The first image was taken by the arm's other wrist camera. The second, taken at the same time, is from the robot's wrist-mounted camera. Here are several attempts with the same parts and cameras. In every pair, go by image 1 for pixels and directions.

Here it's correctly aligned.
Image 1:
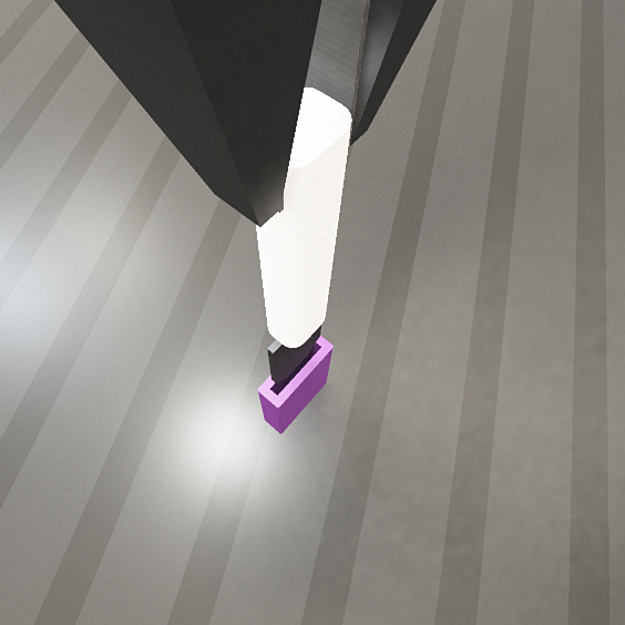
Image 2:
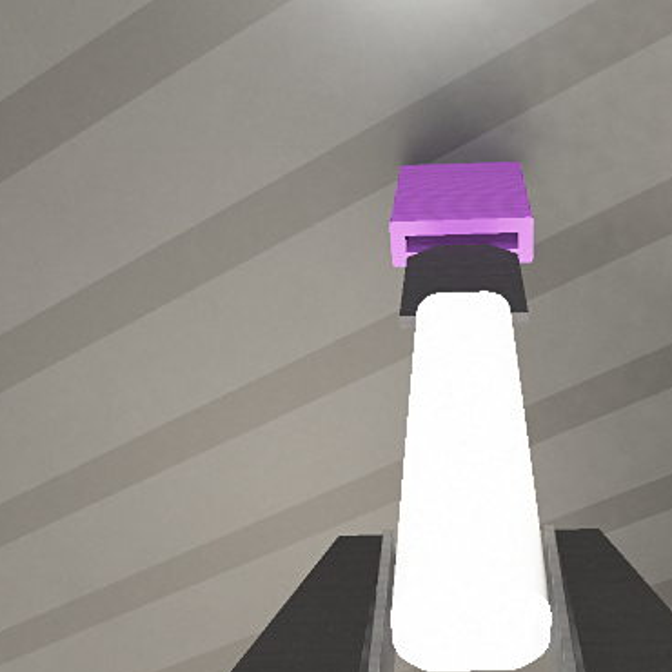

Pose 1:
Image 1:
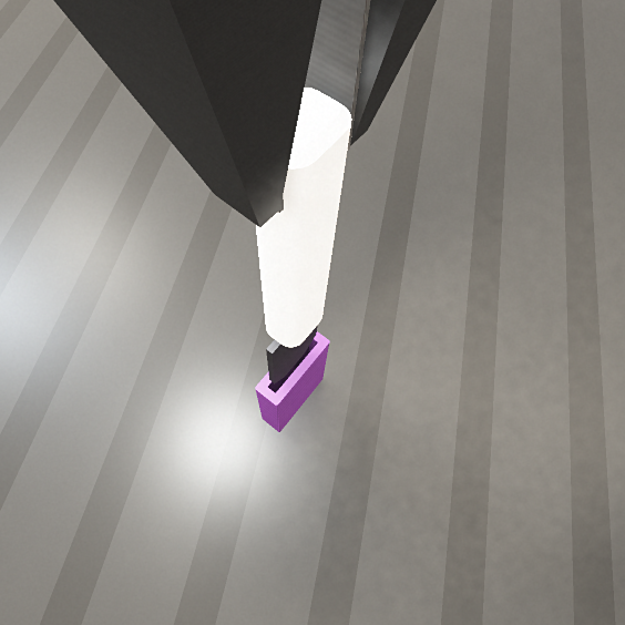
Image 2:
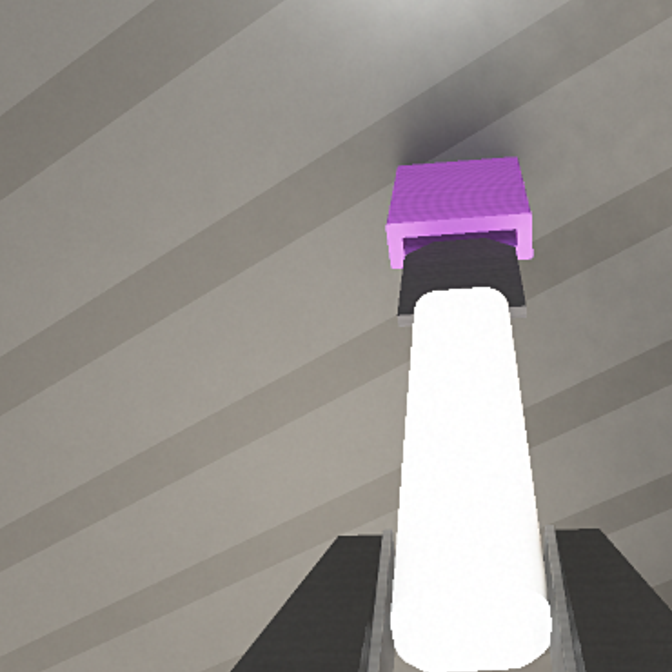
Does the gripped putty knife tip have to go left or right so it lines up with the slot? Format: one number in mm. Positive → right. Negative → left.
0.0
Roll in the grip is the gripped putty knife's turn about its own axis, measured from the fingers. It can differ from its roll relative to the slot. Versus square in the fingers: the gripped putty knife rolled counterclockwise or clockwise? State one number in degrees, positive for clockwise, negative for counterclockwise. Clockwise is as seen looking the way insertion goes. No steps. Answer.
-2
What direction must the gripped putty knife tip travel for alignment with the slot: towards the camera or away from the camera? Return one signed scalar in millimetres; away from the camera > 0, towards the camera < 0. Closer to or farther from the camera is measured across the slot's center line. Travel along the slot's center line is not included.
0.1
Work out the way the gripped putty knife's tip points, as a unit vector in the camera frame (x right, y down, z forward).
[-0.01, 0.44, 0.90]

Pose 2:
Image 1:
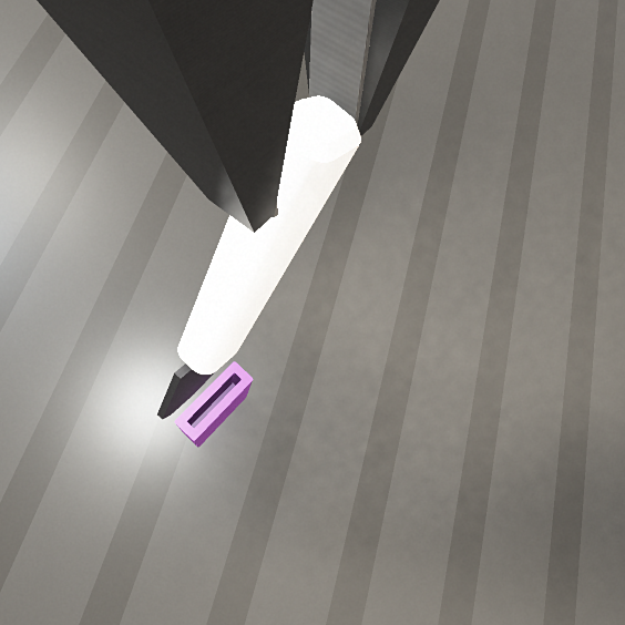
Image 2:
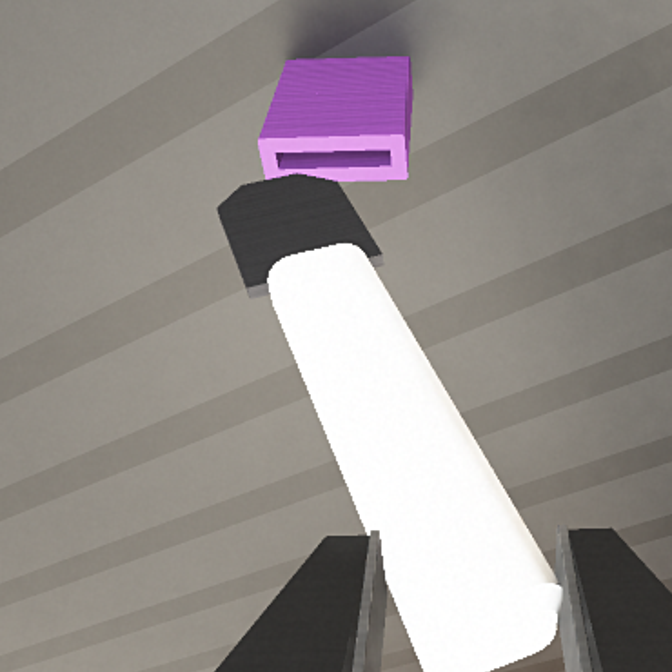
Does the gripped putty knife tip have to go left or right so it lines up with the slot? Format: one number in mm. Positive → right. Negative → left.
10.9
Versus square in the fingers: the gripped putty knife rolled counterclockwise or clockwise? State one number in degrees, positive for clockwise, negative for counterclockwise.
0
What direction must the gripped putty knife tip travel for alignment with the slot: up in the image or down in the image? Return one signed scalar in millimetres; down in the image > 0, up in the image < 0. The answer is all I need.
-4.2
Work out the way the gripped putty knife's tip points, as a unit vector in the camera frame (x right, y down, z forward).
[-0.38, 0.54, 0.75]

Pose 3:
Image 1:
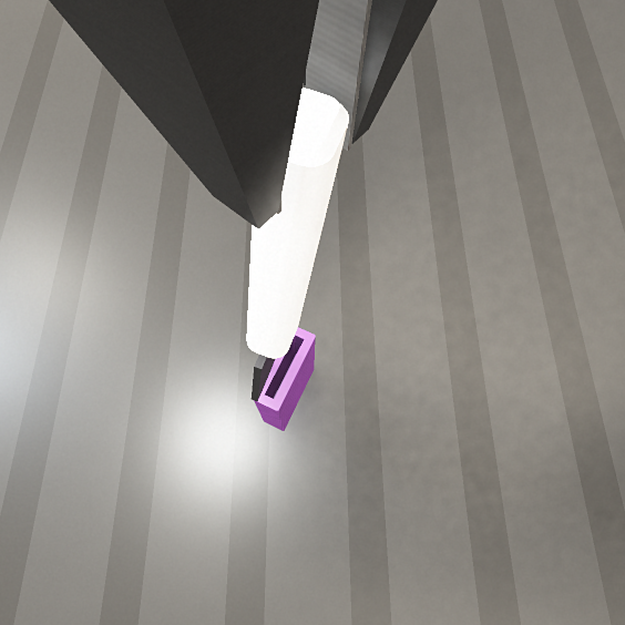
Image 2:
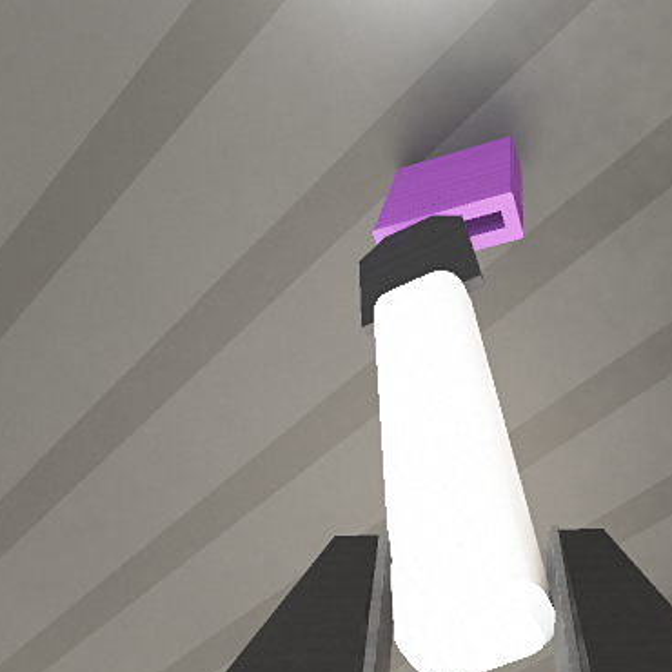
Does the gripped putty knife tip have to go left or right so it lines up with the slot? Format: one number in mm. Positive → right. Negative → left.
7.9
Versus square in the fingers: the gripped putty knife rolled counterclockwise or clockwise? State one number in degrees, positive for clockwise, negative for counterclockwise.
-21
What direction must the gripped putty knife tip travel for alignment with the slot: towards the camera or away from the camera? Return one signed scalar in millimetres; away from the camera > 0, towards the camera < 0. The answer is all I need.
3.3
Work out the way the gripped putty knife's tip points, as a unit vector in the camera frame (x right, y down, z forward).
[-0.11, 0.48, 0.87]
